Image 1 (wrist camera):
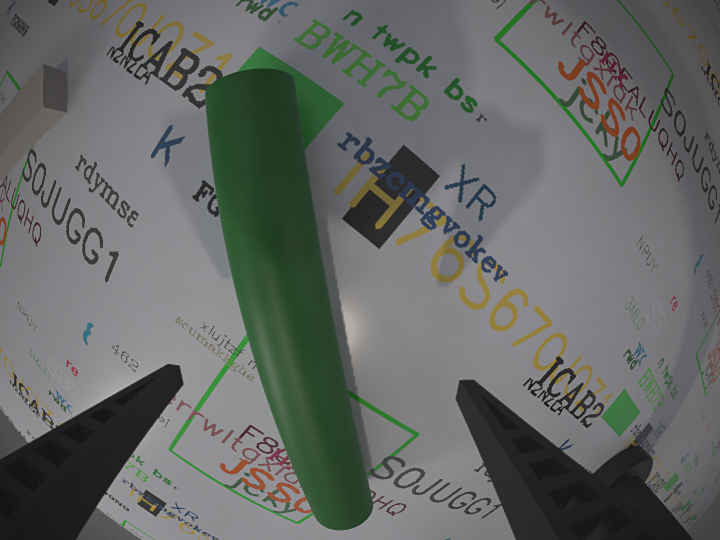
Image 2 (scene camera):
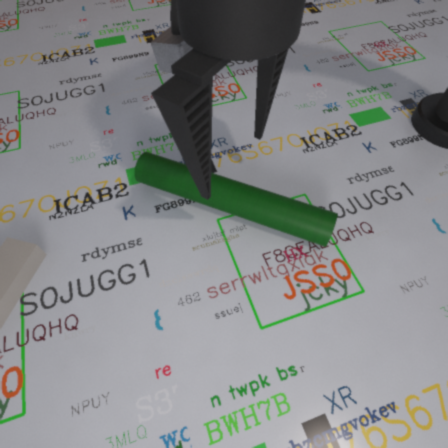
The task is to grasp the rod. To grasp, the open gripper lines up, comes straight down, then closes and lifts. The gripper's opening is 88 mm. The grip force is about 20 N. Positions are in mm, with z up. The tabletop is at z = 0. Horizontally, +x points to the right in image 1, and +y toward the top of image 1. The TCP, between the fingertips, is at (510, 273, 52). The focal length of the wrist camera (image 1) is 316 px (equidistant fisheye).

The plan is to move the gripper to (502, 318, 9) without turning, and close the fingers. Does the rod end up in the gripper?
Yes.
